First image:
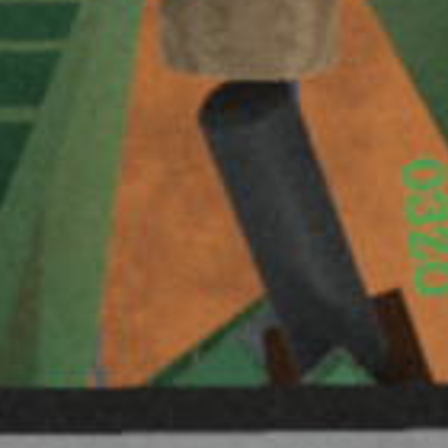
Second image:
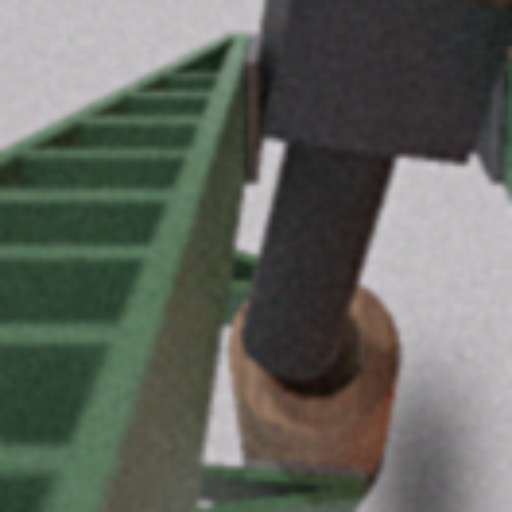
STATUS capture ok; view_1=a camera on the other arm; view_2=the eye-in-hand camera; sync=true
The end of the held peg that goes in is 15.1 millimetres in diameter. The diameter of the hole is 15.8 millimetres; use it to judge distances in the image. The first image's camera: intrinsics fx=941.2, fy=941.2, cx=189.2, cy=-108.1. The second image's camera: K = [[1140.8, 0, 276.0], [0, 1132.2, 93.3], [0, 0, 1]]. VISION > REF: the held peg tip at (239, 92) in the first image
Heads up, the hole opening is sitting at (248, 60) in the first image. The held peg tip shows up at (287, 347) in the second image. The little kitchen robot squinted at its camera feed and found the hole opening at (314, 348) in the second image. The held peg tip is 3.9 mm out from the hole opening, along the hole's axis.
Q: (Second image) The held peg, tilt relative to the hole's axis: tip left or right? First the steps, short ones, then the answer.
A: Tip at (287, 347)
50 mm back along its center line: (358, 86)
If it were straight, that would be at (281, 181)
The difference has a component of 80.3 px right
At about 8.2 px/mm, that's 80.3 / 8.2 = 9.8 mm
Its rear end leans asin(9.8 / 50) = 11° that way, so its tip points left
So: Left

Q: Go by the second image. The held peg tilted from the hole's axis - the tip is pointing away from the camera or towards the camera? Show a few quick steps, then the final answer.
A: Tip at (287, 347)
50 mm back along its center line: (358, 86)
If it were straight, that would be at (281, 181)
The difference has a component of 110.8 px away from the camera
At about 6.83 px/mm, that's 110.8 / 6.83 = 16.2 mm
Its rear end leans asin(16.2 / 50) = 19° that way, so its tip points towards the camera
So: Towards

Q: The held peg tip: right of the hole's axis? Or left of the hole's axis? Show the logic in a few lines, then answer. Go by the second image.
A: Tip at (287, 347), hole at (314, 348)
Gap along the axis ≈ 3.9 mm
Pushed straight in, it lands at (287, 357)
Its miss has a component of 27.0 px left
Scale that way ≈ 6.43 px/mm
Offset = 27.0 / 6.43 = 4.2 mm
So: Left

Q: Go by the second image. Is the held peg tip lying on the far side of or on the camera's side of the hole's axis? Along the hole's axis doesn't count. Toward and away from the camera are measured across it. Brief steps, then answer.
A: The second image: tip at (287, 347), hole at (314, 348)
The first image: tip at (239, 92), hole at (248, 60)
Let g be the gap along the axis, d the offset away from the second image's camera, and s the offset to the right in the second image
s ≈ -4.2 mm
In the second image it looks 0.1 mm out along the axis: 0.38 g + 0.93 d + 0.03 s = 0.1
In the first image it looks 4.6 mm out along the axis: 0.98 g - 0.21 s = 4.6
Solving: g = 3.8 mm, d = -1.3 mm
So: Camera's side
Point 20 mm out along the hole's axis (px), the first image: (249, 189)
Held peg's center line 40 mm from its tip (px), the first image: (324, 312)
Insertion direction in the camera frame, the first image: [-0.01, -1.00, -0.03]
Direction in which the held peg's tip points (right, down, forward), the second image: [-0.18, 0.80, 0.58]
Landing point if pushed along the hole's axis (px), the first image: (239, 66)
